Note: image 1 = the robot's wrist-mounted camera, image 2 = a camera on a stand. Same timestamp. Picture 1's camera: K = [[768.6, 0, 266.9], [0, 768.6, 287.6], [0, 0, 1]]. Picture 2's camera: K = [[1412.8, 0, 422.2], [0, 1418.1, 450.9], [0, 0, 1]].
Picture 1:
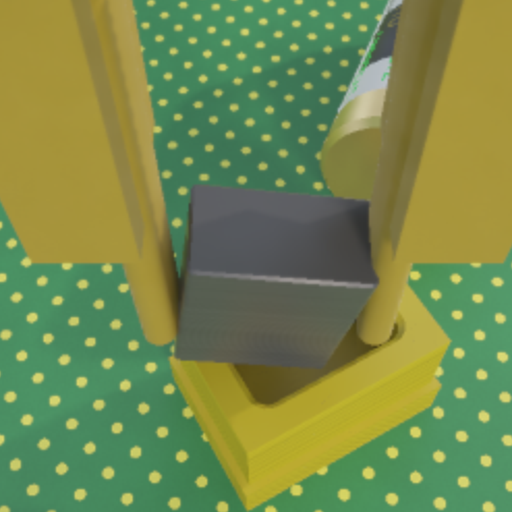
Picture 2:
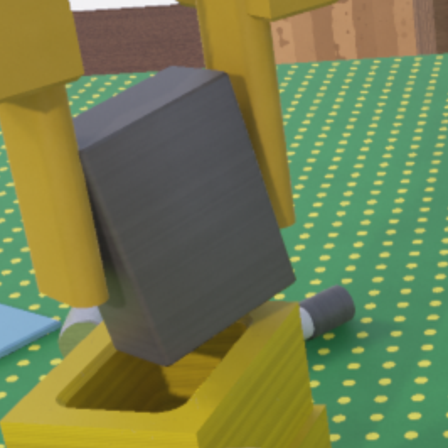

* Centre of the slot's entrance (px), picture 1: (308, 328)
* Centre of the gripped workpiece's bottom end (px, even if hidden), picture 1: (250, 327)
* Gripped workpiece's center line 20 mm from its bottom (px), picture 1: (264, 290)
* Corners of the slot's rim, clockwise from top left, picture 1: (211, 327), (351, 257), (405, 330), (260, 408)
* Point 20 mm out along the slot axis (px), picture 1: (313, 285)
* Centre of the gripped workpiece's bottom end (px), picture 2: (207, 315)
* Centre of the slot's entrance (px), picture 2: (158, 357)
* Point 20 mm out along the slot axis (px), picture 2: (139, 260)
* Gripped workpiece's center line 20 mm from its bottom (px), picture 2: (172, 223)
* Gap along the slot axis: 3.3 mm
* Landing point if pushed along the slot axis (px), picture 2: (210, 330)
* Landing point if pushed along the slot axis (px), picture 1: (250, 333)

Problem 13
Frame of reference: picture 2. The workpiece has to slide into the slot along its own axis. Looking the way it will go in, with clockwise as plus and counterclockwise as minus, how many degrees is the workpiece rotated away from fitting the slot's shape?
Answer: +29.9°

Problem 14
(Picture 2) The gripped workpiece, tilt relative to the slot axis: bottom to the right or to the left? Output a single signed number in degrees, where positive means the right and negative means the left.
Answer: 9.8

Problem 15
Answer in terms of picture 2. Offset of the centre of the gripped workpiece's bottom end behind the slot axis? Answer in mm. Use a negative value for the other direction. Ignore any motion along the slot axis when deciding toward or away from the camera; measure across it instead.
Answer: 8.3

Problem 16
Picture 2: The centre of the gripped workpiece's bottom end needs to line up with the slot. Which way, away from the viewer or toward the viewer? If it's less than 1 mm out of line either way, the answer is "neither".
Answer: Toward

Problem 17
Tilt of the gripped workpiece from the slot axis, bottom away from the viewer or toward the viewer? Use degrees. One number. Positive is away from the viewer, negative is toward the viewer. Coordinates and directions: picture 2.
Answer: 1.3
